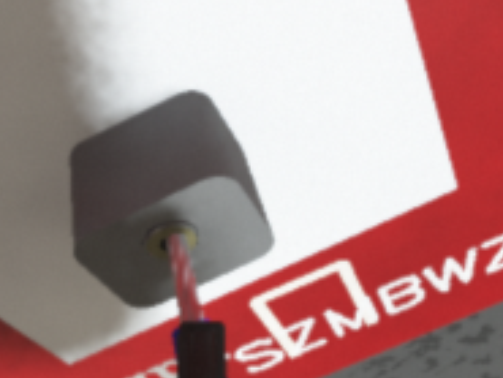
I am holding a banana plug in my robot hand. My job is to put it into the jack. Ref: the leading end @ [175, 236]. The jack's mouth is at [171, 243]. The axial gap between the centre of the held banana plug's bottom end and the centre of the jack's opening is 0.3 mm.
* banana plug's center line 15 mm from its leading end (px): [190, 313]
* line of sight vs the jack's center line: 53 degrees
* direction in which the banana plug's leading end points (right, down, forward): [-0.22, -0.71, 0.66]
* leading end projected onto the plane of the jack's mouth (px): [175, 235]
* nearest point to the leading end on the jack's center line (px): [172, 244]
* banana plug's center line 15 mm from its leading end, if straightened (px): [189, 307]
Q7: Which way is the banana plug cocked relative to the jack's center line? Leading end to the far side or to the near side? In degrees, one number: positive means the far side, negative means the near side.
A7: -8
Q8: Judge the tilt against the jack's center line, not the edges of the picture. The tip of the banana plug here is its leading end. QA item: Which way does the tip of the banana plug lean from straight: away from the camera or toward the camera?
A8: The tip leans 8° toward the camera.
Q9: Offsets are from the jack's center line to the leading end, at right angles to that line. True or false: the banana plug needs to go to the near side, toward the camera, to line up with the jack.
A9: False
